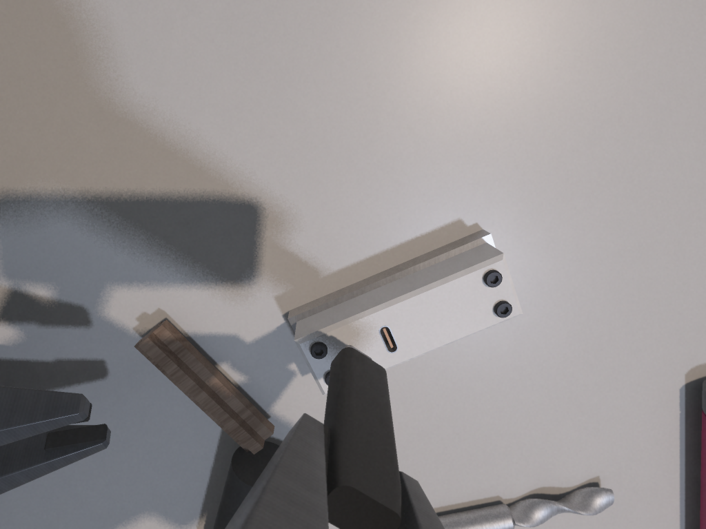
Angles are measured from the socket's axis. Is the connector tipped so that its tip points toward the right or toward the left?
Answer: Its tip points toward the right.

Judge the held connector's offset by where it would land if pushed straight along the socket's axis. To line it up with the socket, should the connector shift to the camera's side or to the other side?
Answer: the other side

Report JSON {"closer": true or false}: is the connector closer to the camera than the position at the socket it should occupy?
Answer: {"closer": true}

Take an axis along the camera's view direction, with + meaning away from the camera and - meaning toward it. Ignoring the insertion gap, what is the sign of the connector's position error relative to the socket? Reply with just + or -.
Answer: -

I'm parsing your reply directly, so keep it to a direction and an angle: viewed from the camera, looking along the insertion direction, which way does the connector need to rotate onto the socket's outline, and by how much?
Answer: clockwise 32°

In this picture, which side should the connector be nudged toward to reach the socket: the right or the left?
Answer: It should be nudged toward the right.

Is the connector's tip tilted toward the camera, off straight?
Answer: No.
